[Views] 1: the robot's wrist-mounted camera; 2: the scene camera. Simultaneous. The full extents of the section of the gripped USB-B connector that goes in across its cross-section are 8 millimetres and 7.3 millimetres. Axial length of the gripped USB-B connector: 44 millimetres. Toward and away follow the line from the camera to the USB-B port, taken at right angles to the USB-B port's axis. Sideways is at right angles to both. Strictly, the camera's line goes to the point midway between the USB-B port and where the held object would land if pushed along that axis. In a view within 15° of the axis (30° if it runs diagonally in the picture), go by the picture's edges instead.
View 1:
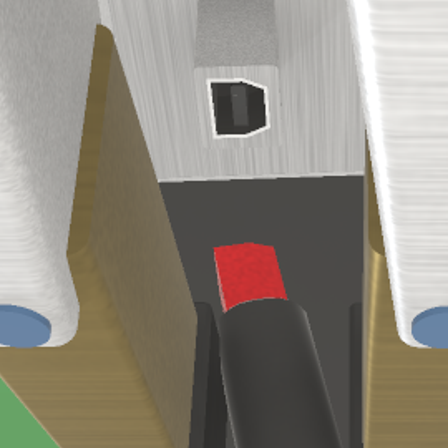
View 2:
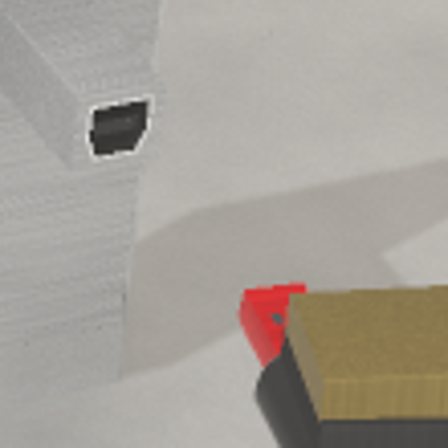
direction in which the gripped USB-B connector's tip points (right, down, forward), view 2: [-0.23, -0.55, 0.80]
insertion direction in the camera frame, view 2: [-0.35, -0.42, 0.84]
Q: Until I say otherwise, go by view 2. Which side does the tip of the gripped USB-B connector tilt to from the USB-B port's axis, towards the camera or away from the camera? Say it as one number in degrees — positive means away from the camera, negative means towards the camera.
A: -2.4
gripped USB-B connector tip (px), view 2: (268, 305)
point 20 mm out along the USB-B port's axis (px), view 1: (239, 182)
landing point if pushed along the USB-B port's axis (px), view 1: (244, 108)
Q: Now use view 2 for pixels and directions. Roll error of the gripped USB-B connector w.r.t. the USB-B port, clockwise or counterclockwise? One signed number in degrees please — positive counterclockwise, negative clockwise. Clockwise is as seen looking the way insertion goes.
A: 0.0
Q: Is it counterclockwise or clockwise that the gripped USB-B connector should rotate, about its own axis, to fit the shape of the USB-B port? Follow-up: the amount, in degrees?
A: 0.0°
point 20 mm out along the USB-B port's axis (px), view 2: (193, 214)
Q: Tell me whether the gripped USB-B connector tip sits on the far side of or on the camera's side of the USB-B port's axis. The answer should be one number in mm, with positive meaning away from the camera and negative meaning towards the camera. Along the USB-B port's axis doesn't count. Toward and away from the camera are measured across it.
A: 0.6
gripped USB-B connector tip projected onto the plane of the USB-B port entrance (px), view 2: (117, 133)
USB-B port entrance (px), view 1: (239, 108)
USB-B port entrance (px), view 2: (118, 128)
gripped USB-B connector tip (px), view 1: (245, 266)
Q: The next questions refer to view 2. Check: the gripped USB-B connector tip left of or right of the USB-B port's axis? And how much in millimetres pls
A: 0.5 mm left
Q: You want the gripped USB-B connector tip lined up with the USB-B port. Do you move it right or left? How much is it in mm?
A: 0.5 mm right
